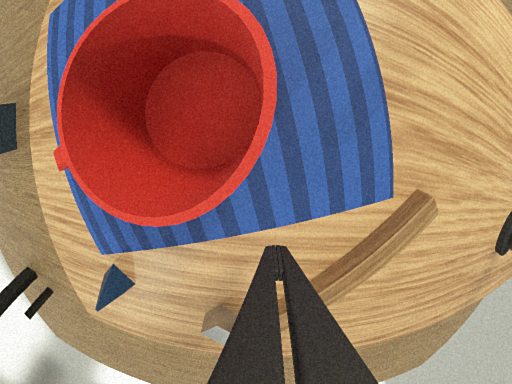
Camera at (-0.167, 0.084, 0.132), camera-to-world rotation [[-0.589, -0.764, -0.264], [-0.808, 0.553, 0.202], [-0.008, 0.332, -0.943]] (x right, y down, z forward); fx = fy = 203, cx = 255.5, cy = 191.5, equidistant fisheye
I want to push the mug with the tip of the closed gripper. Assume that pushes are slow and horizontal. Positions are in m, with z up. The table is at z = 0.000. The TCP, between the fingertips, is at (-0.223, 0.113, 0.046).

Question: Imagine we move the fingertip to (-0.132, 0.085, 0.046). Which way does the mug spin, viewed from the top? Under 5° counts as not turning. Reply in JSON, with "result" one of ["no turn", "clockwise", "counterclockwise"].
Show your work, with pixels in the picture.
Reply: The push goes from (275, 249) to (207, 61).
In the picture, it goes mostly up.
The center of mass is at (173, 110). Projected to the push's height, it's at (161, 108).
The push's line passes right of the center of mass.
Pushing up, right of the center of mass, turns it counterclockwise.
Answer: {"result": "counterclockwise"}

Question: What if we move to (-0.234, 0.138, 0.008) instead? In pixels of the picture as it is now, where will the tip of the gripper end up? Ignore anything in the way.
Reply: (250, 245)

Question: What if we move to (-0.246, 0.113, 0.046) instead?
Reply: (297, 275)

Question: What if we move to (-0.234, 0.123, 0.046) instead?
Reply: (270, 270)

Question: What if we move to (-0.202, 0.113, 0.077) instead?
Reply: (247, 262)
